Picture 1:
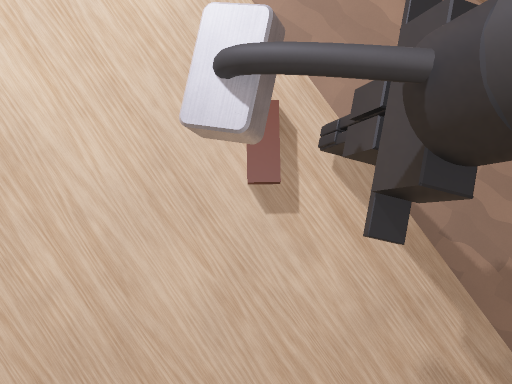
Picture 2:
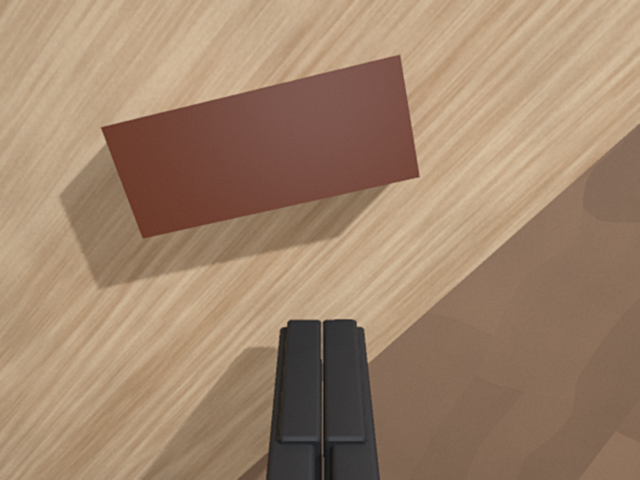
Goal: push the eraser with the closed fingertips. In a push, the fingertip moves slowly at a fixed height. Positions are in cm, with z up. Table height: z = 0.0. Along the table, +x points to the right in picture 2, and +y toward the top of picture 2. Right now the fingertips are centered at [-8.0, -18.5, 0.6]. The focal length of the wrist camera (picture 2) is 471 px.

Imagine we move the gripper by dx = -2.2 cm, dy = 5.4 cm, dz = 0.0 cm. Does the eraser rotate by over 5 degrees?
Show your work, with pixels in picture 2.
The push goes from [322, 352] to [203, 102].
In picture 2, it goes mostly up.
The center of mass is at [266, 147].
The push's line passes left of the center of mass.
Pushing up, left of the center of mass, turns it clockwise.
Answer: Yes.
